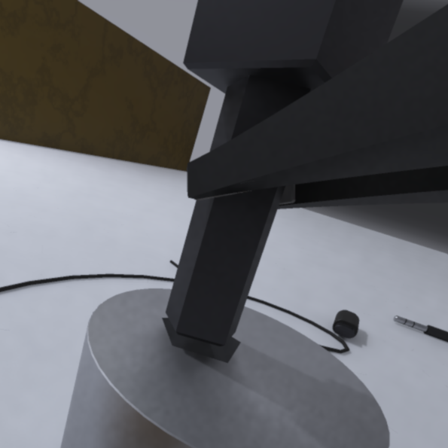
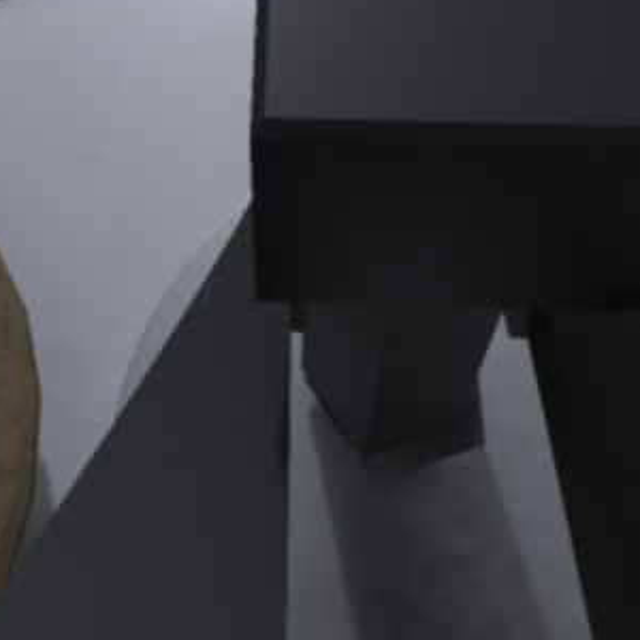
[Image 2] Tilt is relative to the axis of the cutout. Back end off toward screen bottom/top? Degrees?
Toward screen top, 5°
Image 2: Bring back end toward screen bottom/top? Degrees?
Toward screen bottom, 5°
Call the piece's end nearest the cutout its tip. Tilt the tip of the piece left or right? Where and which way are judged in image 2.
Right
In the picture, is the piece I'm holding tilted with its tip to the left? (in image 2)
Yes
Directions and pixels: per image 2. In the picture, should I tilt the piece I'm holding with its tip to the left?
No
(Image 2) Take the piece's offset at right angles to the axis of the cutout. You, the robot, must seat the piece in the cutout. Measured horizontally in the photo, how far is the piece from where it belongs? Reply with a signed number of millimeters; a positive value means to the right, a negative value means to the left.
-2 mm
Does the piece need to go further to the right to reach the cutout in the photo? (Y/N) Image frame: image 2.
Y
